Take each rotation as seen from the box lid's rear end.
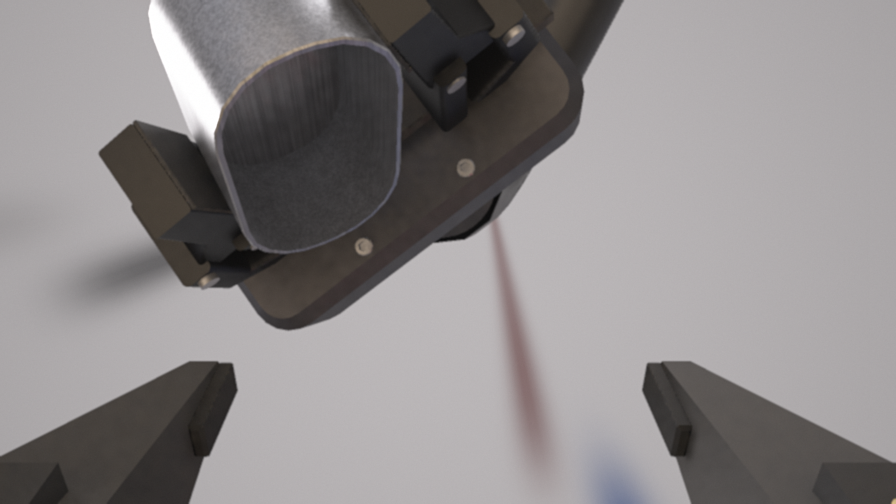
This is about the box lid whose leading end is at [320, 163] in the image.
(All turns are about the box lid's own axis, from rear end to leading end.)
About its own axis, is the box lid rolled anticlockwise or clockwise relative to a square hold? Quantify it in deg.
Anticlockwise, 29.7°
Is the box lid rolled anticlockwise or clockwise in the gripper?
Anticlockwise
